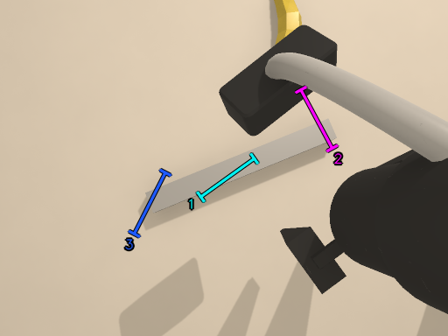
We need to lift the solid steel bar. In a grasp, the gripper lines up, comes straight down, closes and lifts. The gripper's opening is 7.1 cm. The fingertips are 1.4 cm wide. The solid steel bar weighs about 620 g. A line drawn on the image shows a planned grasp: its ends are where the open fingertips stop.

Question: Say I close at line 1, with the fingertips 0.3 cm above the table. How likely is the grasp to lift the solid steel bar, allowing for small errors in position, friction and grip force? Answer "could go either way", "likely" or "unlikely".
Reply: unlikely
